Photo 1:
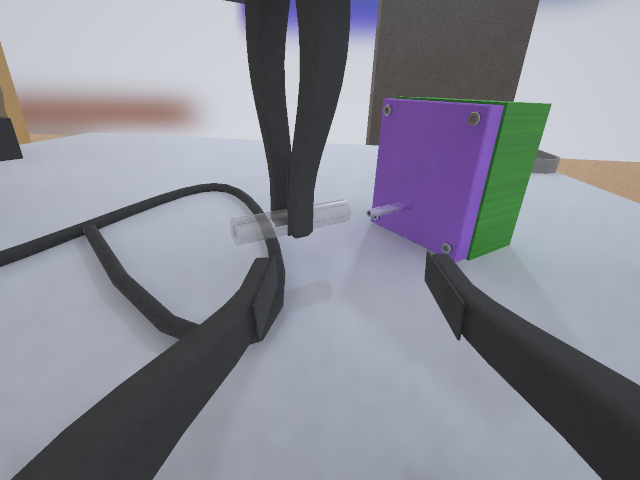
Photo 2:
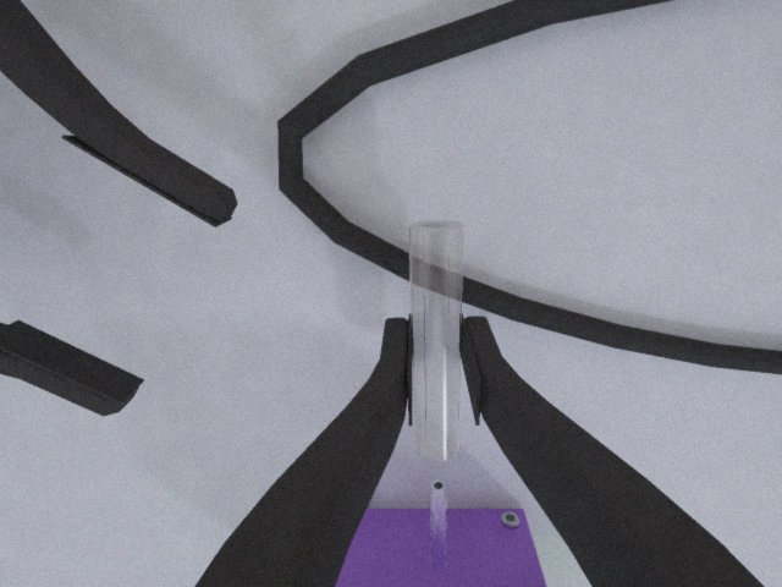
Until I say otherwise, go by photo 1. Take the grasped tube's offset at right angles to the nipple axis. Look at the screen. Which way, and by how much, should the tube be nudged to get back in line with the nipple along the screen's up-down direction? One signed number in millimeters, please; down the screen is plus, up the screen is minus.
+4 mm
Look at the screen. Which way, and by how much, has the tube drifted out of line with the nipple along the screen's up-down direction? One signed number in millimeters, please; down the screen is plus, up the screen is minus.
-4 mm
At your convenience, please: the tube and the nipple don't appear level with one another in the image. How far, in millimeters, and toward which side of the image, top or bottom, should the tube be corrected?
Toward the bottom, 4 mm
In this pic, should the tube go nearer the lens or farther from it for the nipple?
Farther
